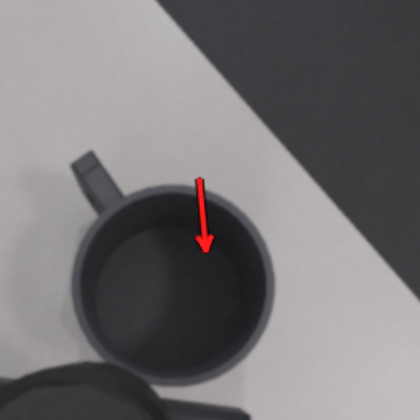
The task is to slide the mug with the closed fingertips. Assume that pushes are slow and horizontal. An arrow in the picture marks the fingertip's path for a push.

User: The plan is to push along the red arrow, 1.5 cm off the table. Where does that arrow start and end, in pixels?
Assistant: From (199, 180) to (205, 250)

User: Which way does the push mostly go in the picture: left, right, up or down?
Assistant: down

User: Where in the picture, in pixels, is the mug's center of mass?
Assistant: (162, 284)

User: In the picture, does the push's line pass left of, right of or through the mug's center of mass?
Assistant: Right of it

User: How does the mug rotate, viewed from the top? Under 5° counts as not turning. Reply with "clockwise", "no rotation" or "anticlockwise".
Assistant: clockwise
